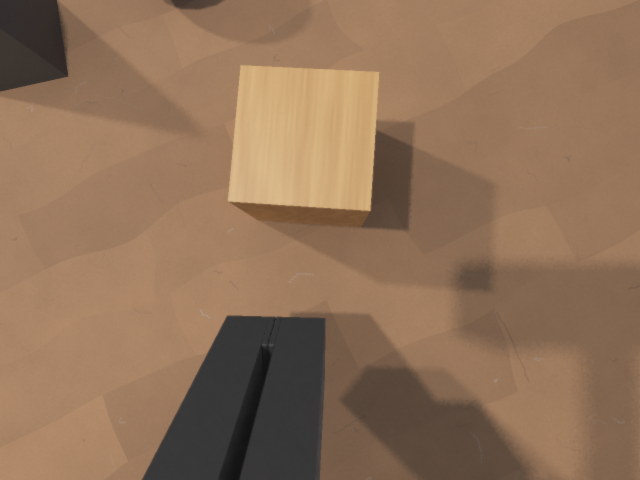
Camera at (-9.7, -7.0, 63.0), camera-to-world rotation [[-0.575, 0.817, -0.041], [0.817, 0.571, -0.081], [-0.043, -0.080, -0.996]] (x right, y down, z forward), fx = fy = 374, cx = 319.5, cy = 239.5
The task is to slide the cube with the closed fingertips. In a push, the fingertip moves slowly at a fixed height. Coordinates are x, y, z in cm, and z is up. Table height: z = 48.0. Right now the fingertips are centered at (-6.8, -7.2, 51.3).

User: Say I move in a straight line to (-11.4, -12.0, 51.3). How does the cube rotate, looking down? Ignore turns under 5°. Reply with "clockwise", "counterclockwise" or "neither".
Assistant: clockwise
